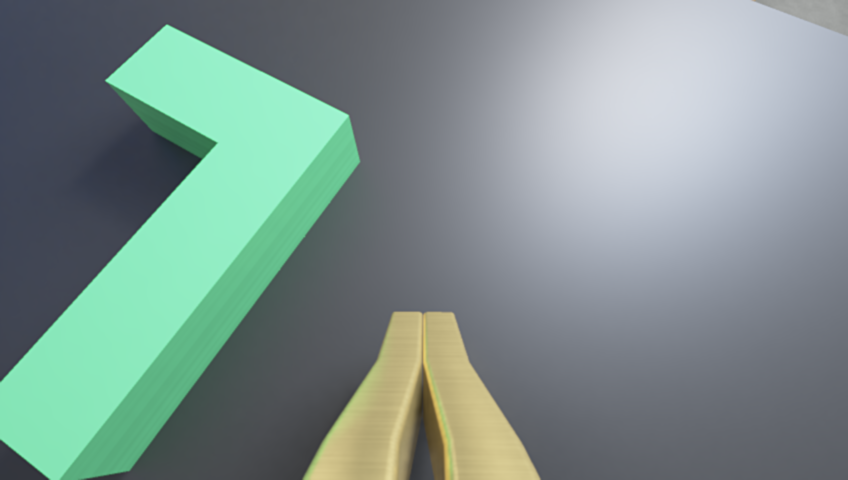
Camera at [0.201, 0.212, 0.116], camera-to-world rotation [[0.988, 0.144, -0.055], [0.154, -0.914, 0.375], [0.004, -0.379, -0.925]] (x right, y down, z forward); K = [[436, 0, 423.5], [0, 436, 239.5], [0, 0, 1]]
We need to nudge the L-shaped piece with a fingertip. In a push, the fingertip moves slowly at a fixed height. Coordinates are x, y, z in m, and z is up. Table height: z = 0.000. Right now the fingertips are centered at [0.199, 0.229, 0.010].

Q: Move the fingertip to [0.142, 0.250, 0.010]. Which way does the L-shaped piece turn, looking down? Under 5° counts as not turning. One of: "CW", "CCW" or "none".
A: none

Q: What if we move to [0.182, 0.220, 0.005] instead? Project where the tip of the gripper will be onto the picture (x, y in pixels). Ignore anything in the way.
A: [351, 369]
